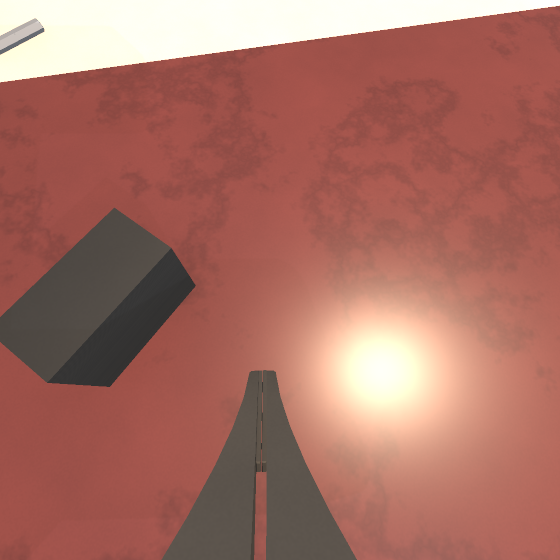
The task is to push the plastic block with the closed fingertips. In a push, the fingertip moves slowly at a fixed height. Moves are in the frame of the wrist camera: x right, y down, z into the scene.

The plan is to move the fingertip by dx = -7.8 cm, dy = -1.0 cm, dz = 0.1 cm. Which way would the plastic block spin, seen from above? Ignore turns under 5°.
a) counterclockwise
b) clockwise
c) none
b
